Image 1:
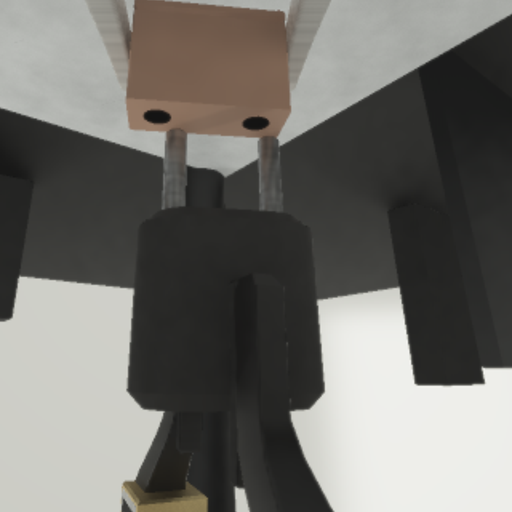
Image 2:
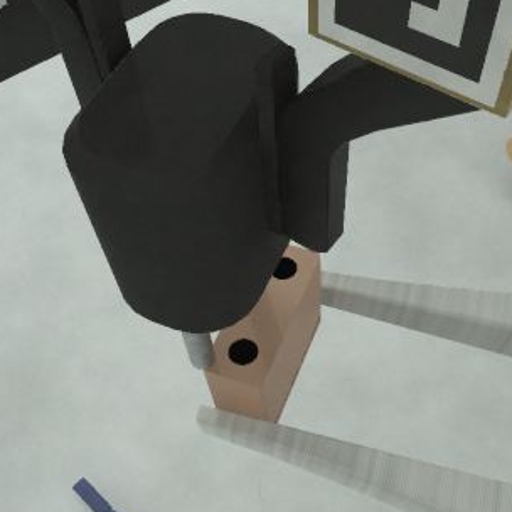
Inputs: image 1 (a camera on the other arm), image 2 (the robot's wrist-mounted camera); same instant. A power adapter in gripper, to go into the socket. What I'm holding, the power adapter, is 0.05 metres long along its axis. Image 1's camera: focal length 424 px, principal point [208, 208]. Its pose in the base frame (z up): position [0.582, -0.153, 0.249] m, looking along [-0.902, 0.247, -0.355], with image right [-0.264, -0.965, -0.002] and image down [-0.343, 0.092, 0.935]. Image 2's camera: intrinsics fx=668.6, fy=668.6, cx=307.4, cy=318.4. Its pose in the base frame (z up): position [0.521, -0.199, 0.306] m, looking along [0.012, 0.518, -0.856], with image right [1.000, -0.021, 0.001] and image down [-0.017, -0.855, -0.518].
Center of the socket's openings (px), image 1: [207, 120]
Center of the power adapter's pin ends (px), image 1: [222, 136]
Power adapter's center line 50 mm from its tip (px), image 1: [224, 405]
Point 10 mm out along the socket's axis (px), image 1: [206, 167]
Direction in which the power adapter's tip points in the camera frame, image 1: [0.01, -0.94, 0.35]
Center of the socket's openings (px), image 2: [264, 308]
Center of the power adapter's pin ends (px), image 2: [227, 316]
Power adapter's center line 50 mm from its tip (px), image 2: [182, 86]
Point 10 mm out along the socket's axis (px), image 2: [259, 275]
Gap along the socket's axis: 0.2 mm
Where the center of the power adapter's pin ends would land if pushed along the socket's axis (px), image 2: [227, 316]
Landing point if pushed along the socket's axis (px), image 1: [222, 135]

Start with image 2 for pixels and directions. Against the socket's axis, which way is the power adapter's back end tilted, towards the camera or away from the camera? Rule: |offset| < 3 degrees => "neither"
neither

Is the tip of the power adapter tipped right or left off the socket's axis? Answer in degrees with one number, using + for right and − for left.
-1

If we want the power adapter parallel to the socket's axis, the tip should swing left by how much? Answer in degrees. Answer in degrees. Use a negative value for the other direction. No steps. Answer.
-1

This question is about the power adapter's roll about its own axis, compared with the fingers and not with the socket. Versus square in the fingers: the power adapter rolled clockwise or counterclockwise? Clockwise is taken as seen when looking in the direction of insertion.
Counterclockwise
